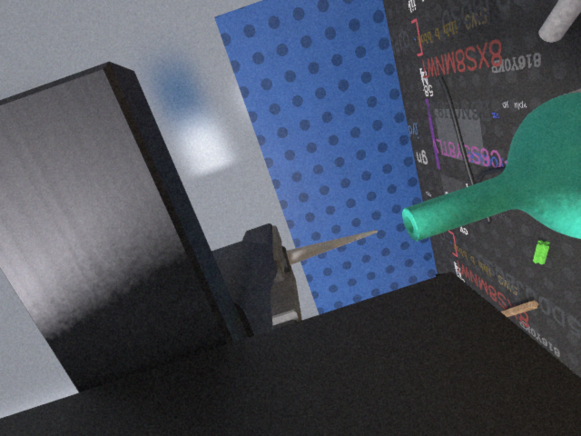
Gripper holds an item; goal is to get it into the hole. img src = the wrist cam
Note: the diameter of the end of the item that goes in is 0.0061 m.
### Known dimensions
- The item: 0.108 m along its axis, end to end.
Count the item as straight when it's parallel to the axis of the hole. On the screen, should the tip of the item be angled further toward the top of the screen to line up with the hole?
Yes
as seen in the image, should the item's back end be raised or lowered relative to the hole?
it should be lowered.
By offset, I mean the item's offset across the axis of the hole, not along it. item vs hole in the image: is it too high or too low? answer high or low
high
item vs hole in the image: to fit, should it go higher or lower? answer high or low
low
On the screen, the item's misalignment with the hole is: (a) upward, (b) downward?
(a) upward
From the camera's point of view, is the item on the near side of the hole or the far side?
The far side.
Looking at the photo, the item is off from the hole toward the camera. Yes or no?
No
